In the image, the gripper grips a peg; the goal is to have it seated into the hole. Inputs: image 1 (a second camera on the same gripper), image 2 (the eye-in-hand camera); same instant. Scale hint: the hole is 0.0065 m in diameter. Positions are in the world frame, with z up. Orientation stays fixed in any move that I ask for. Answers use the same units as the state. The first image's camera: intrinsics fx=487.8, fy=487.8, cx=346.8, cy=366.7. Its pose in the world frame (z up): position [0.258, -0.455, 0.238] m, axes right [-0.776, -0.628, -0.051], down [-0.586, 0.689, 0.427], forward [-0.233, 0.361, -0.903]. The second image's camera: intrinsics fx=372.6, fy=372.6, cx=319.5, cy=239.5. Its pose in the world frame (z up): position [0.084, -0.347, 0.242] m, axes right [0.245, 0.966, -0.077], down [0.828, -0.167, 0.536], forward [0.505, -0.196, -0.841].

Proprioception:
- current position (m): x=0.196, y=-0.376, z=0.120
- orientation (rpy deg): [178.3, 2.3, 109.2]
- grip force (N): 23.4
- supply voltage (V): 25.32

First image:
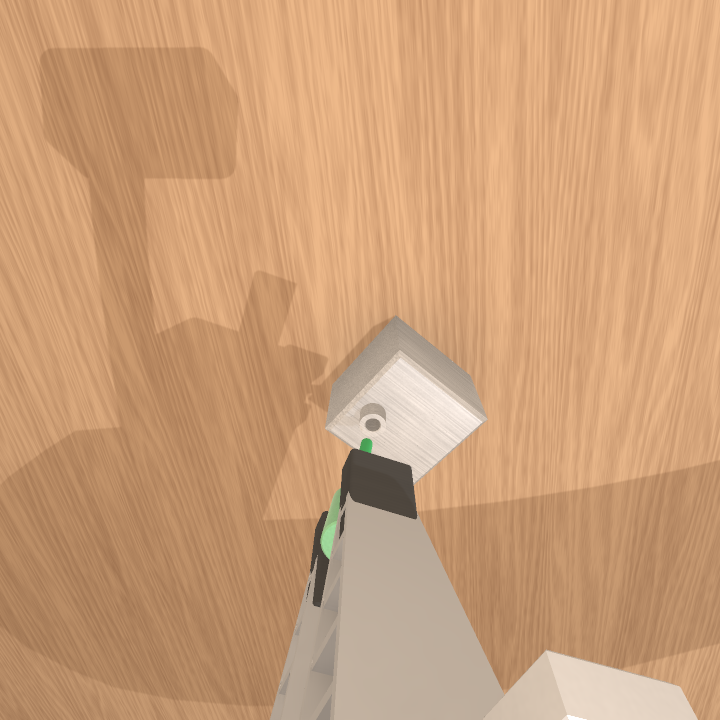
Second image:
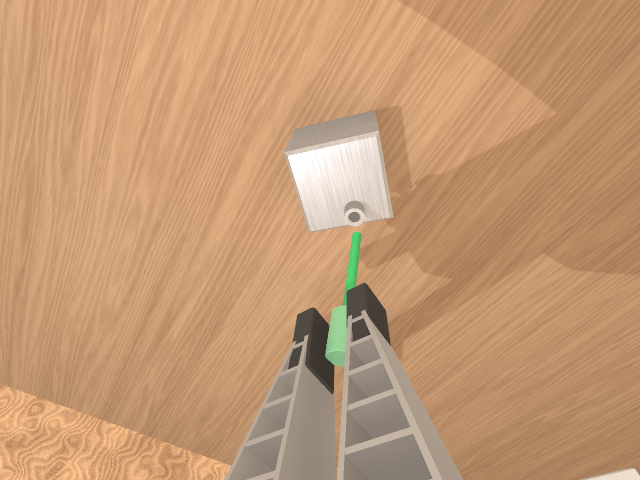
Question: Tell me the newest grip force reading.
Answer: 23.4 N

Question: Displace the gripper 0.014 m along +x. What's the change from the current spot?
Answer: x=0.014, y=0.000, z=0.000

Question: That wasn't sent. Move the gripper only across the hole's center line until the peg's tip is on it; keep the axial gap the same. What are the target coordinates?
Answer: x=0.194, y=-0.377, z=0.120
